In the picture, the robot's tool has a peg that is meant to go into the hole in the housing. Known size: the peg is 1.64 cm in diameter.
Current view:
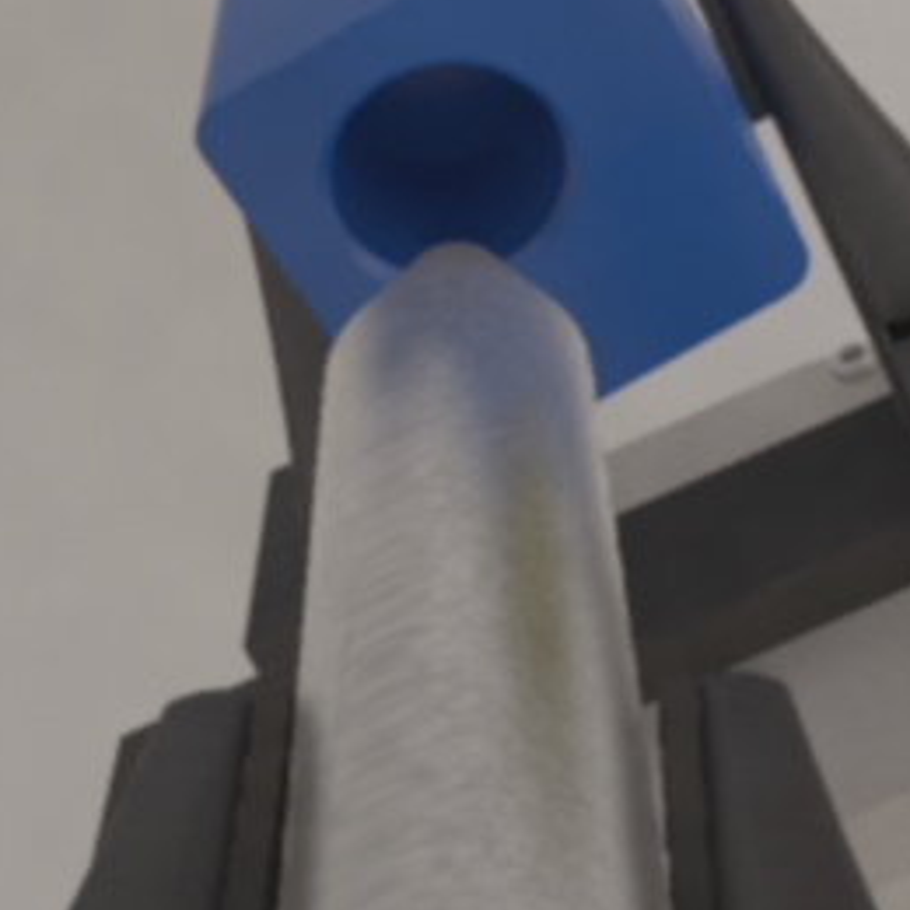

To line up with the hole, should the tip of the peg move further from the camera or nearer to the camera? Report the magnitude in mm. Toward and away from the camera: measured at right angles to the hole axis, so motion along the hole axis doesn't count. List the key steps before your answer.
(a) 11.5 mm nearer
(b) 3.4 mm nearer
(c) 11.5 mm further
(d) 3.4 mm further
Tip at [455, 288], hole at [449, 177]
Gap along the axis ≈ 8.1 mm
Pushed straight in, it lands at [449, 220]
Its miss has a component of 42.2 px further from the camera
Scale that way ≈ 12.4 px/mm
Offset = 42.2 / 12.4 = 3.4 mm
=> b

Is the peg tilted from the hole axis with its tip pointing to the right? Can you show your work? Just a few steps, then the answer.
Tip at [455, 288]
30 mm back along its center line: [466, 658]
If it were straight, that would be at [492, 654]
The difference has a component of 25.5 px to the left
At about 20.29 px/mm, that's 25.5 / 20.29 = 1.3 mm
Its rear end leans asin(1.3 / 30) = 2° that way, so its tip points to the right
=> Yes
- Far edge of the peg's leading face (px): [460, 333]
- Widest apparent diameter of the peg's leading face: 104 px
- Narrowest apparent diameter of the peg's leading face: 90 px
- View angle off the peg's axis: 35 degrees
